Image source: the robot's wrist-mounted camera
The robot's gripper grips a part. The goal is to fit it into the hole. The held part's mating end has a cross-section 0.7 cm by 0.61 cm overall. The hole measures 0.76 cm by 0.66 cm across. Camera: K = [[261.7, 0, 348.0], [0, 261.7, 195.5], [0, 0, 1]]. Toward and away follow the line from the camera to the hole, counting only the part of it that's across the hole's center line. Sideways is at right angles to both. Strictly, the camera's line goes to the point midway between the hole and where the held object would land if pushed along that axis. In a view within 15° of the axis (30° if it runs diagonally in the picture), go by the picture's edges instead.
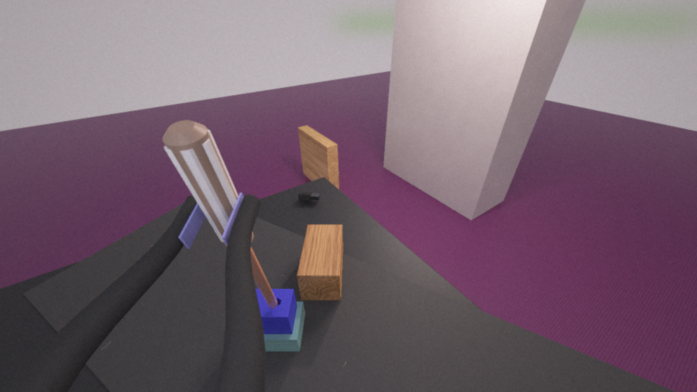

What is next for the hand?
Swing the part's back end 4.1 degrees right and 9.7 degrees away from the camera, pivoting on its bottom. Twist it 11.4 degrees clockwise, as seen from its back end. Shift the part 2.8 mm right and 3.1 mm away from the camera. Then slide it straight in.
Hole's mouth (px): [276, 302]
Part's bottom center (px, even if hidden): [273, 304]
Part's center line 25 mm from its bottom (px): [265, 290]
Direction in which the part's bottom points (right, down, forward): [0.00, 0.70, 0.72]
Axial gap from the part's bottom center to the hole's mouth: 3.4 mm
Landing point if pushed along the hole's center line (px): [274, 306]
